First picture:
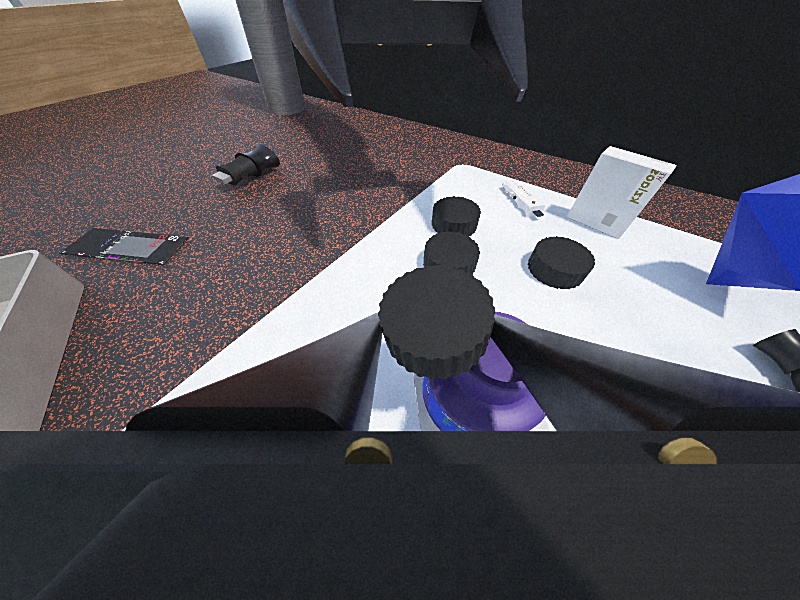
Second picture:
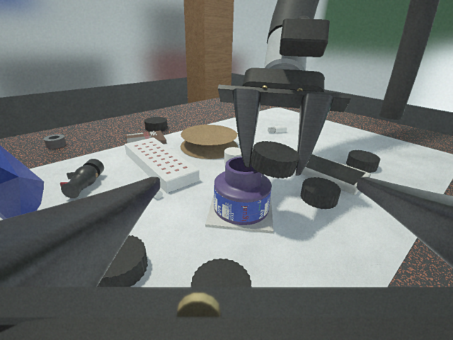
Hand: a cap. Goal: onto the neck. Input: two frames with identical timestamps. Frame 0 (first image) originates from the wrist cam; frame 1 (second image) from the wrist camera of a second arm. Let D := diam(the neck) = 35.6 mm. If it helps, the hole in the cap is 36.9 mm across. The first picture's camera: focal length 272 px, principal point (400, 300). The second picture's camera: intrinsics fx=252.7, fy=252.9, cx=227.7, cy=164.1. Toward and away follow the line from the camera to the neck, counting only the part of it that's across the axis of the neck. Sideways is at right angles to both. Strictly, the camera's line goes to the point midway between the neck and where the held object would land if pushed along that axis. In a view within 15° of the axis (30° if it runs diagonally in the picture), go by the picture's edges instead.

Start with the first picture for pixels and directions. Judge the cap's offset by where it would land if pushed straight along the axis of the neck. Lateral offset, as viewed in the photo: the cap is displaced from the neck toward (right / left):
Left

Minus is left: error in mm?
-25.7 mm

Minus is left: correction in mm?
25.7 mm

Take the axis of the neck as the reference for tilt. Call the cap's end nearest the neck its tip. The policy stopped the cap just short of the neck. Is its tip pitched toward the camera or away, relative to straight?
Its tip is pitched away from the camera.

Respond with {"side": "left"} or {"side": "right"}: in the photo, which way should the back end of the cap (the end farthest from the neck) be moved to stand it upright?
{"side": "right"}

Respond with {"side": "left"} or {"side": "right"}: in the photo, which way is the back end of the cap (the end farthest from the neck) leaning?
{"side": "left"}
